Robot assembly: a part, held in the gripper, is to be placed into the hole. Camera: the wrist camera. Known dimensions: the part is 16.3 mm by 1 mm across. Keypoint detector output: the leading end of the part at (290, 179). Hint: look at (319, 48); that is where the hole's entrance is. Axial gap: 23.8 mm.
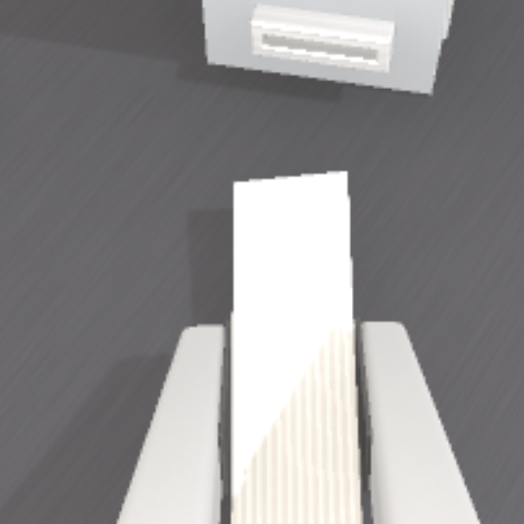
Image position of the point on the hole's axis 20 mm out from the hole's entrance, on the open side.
(292, 148)

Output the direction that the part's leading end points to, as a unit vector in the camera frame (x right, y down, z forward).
[0.00, -0.93, 0.37]

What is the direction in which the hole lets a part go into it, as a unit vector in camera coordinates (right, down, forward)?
[0.21, -0.89, 0.41]

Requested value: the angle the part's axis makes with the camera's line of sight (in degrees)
51 deg

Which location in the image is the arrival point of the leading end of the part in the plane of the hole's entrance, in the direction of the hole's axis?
(321, 59)

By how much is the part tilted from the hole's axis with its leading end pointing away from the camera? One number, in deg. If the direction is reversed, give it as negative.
-1

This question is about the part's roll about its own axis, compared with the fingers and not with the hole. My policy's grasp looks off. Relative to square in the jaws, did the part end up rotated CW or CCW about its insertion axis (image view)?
CCW

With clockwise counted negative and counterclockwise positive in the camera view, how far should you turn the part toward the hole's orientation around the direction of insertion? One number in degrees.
-7°

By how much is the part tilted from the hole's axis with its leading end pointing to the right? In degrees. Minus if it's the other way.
-13

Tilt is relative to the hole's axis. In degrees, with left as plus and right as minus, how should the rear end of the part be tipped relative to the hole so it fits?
+13°

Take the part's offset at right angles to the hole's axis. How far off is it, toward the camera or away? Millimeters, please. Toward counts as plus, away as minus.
-2 mm

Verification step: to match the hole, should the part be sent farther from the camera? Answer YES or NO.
NO

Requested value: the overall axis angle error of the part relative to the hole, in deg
13 deg

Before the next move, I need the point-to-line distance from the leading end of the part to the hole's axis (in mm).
2 mm
